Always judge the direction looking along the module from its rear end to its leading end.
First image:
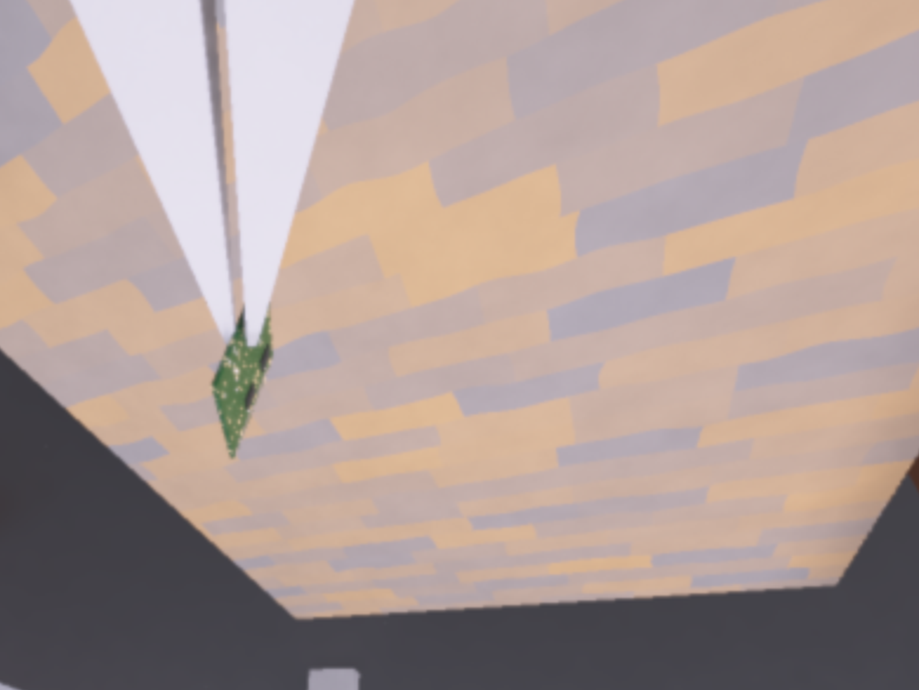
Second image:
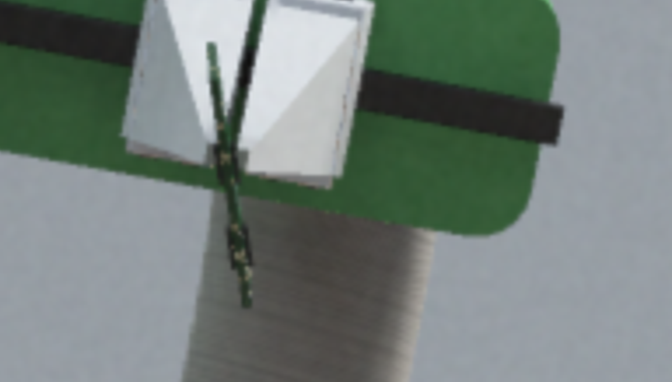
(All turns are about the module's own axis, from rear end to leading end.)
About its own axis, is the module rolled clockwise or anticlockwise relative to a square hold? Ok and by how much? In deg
19 degrees clockwise
